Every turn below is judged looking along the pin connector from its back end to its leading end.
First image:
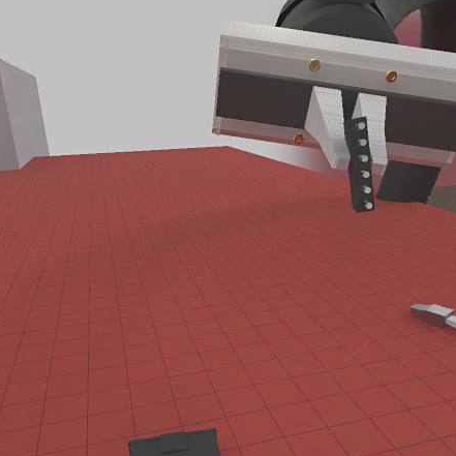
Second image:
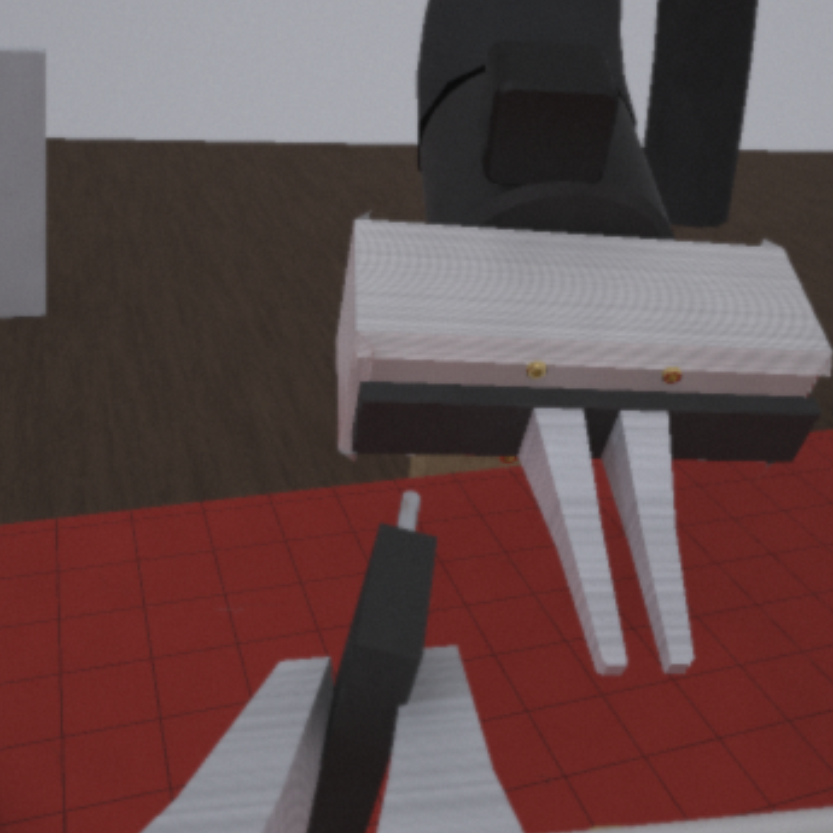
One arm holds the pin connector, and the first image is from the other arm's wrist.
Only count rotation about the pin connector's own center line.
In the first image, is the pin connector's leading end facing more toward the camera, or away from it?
toward

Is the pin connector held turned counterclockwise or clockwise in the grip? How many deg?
clockwise, 18.5 degrees
